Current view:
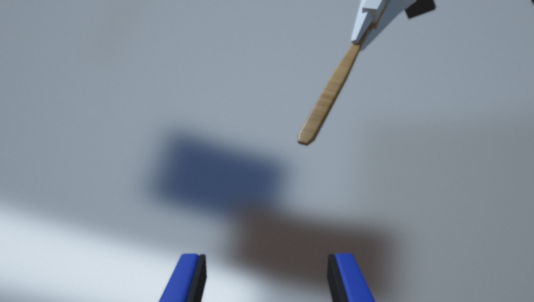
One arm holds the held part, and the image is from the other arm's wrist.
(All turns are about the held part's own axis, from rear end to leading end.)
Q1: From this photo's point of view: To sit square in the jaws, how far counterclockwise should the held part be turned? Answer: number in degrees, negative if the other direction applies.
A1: 30
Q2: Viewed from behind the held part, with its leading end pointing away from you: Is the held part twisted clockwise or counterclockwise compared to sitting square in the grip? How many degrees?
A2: counterclockwise, 30°
